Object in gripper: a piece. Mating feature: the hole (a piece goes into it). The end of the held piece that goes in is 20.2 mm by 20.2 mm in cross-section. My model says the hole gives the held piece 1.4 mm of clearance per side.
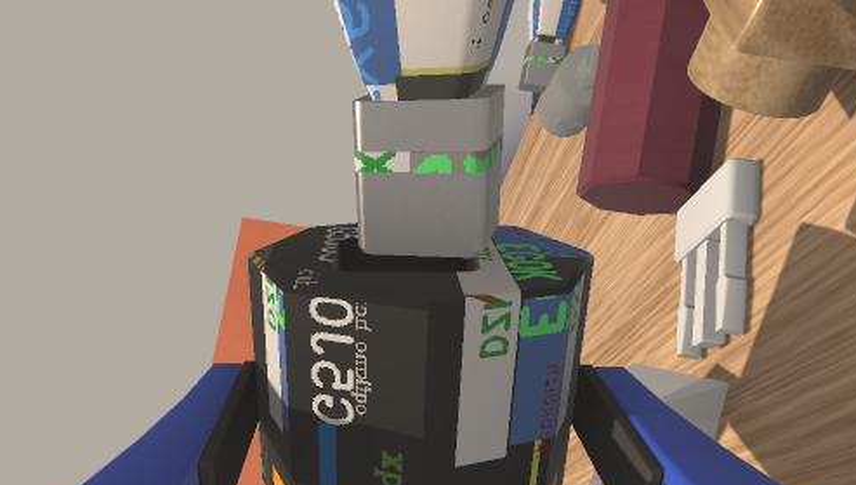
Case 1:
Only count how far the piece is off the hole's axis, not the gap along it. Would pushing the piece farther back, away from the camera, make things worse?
Yes
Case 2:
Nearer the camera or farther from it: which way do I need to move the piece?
Nearer the camera.
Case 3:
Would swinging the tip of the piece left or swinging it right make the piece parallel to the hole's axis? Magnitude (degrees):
2.3° left
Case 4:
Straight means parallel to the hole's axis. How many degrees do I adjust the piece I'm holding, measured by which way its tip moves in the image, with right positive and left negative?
-2.3°
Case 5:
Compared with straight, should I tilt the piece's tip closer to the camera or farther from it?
Closer to the camera.
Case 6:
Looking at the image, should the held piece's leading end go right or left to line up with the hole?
left
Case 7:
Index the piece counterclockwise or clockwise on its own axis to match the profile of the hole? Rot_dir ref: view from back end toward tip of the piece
counterclockwise
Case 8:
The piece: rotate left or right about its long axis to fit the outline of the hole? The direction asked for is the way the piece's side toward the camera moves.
right
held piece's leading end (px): [431, 239]
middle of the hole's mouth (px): [404, 253]
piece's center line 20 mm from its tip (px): [431, 110]
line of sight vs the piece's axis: 74.6°
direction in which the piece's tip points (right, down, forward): [0.06, 0.88, 0.48]
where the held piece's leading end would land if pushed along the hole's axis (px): [430, 250]
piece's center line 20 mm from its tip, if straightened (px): [436, 110]
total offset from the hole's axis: 5 mm
